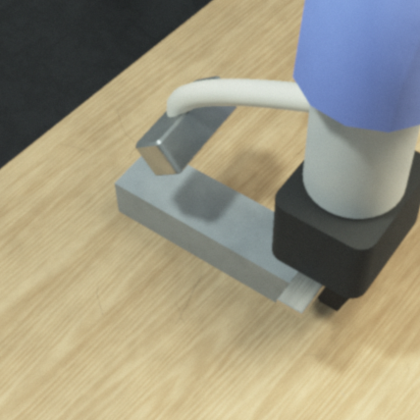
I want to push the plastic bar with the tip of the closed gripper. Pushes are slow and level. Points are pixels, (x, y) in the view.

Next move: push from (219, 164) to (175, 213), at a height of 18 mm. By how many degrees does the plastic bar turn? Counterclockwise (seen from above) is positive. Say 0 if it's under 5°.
30
